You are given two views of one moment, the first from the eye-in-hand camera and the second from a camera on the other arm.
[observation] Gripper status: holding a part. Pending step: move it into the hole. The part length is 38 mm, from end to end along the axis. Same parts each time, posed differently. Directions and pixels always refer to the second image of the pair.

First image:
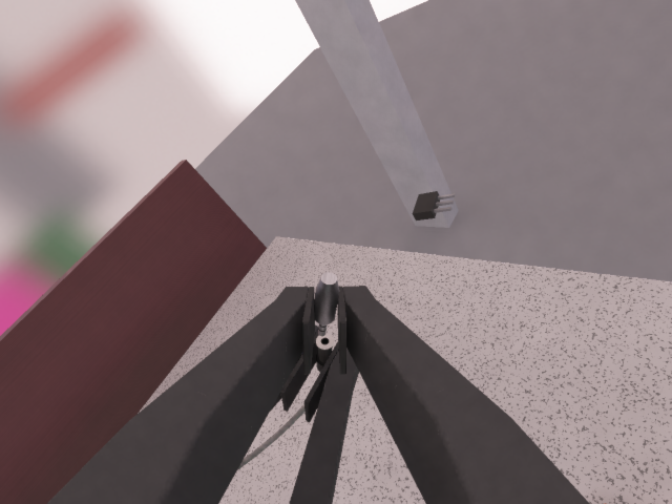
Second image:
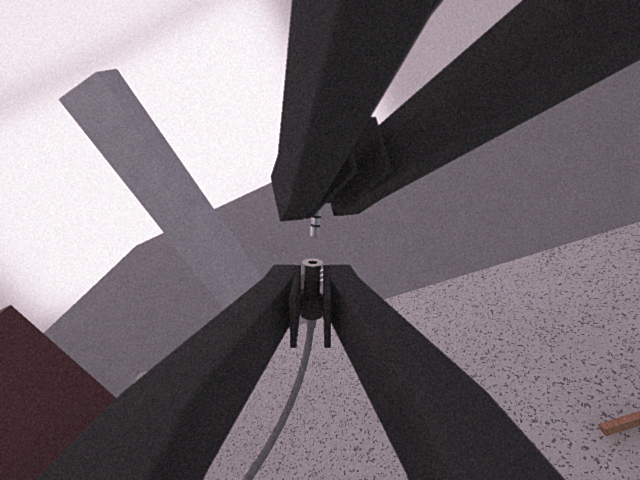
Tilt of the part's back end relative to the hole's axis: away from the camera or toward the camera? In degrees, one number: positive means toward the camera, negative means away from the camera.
-2
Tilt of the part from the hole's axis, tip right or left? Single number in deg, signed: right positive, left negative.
-5
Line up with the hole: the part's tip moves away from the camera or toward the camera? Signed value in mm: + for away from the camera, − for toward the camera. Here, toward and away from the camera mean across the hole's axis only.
+3
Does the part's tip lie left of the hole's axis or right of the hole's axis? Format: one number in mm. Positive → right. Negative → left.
0
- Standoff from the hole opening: 12 mm

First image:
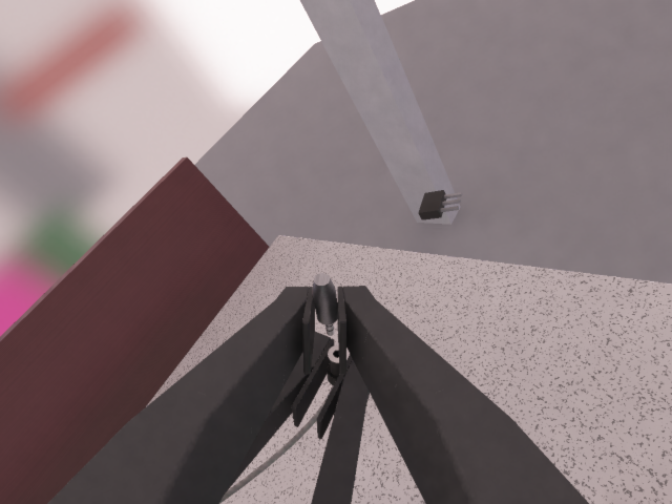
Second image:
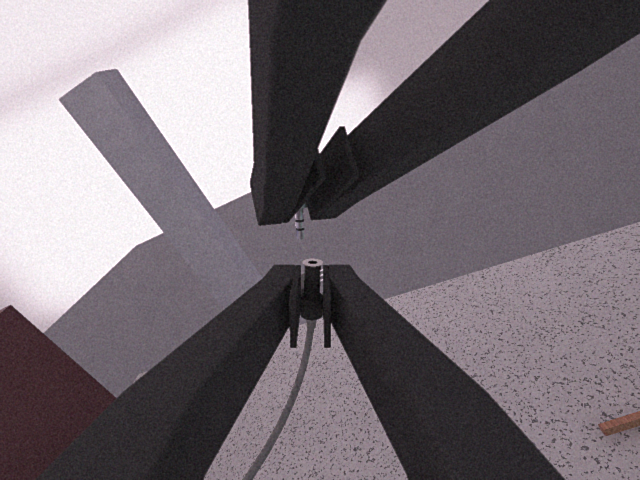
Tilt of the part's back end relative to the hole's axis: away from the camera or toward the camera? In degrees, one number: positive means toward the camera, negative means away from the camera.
+2
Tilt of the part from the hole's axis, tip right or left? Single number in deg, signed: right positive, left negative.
+4
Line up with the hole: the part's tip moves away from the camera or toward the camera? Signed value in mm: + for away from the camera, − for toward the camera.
-4
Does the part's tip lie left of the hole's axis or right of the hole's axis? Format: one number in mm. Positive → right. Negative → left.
-5
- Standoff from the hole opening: 9 mm

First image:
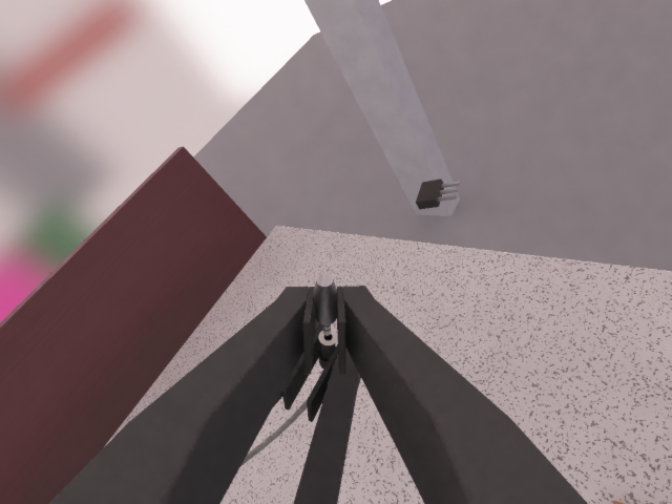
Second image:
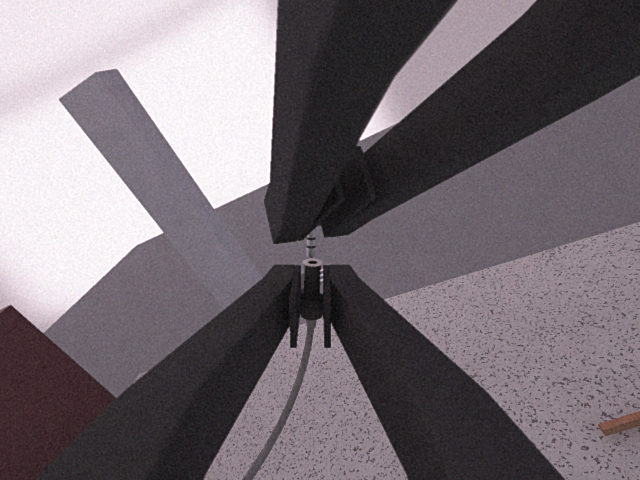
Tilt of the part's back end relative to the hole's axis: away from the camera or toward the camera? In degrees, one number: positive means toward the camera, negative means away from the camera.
0
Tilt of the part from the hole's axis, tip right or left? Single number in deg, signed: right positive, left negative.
0
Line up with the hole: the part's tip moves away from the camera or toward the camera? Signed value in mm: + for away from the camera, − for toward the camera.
-1
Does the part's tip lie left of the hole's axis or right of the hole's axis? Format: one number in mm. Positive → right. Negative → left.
-1
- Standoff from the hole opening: 2 mm

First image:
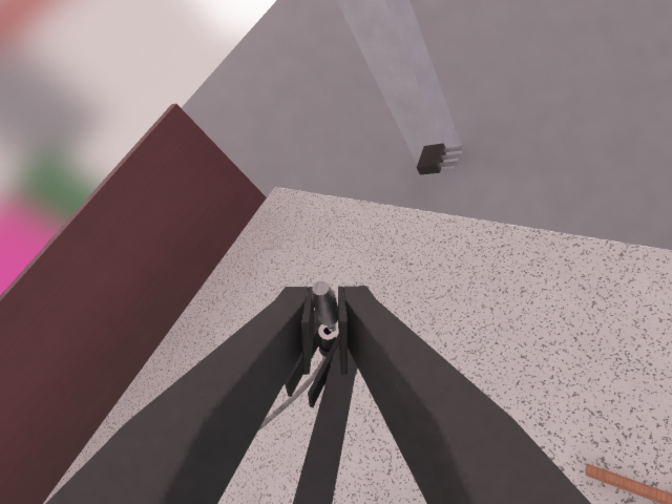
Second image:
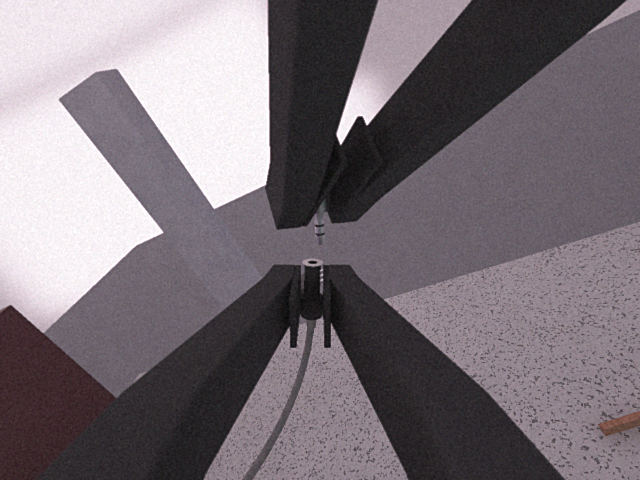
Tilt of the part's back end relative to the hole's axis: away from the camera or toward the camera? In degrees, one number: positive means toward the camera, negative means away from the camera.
+3
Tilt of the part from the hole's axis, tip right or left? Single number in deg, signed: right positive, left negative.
+6
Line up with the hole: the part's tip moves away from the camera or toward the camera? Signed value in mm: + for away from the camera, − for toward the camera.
+1
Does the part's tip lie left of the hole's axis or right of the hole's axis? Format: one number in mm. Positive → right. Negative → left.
+3
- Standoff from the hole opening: 8 mm

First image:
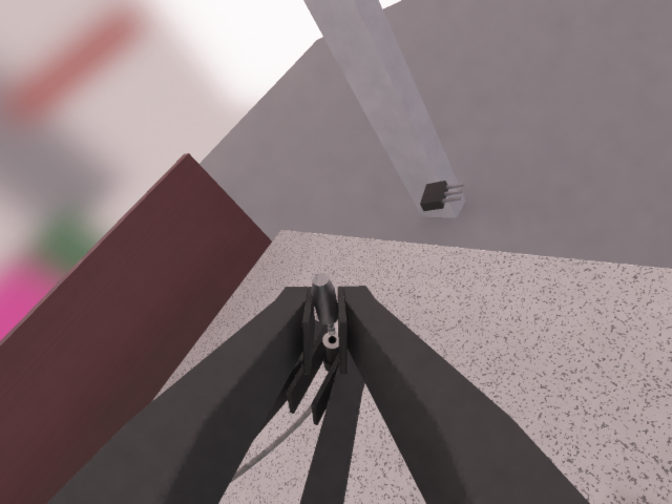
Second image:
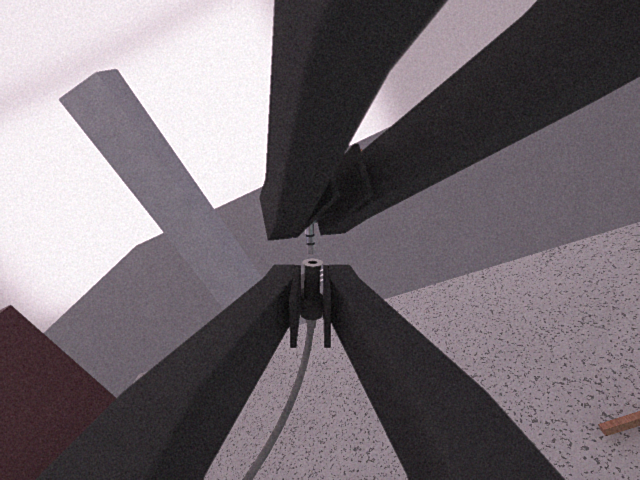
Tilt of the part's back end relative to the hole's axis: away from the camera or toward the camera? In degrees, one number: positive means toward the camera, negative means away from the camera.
+2
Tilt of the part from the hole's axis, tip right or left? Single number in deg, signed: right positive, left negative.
+4
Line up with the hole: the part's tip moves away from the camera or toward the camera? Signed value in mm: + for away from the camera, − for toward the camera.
-2
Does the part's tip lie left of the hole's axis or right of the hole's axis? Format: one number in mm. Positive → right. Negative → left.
-1
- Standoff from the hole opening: 3 mm

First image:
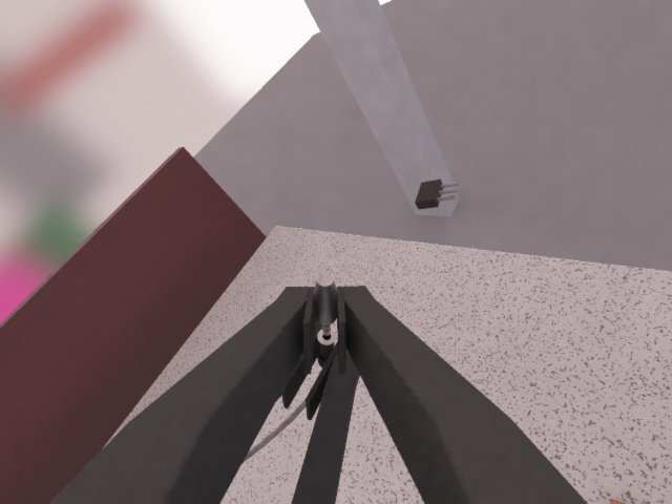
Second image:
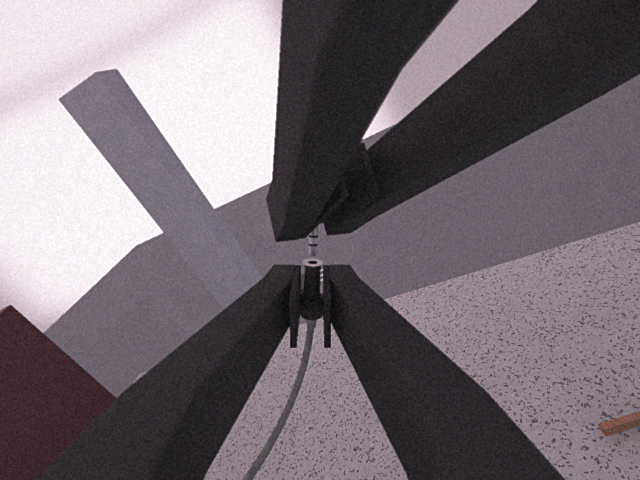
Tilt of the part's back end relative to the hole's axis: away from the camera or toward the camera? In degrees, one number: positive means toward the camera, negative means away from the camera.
0
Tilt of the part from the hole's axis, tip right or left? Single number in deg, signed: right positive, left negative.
0
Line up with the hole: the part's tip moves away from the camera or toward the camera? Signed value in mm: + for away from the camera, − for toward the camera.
0
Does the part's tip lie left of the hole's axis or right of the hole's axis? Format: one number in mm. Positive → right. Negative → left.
0
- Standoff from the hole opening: 3 mm
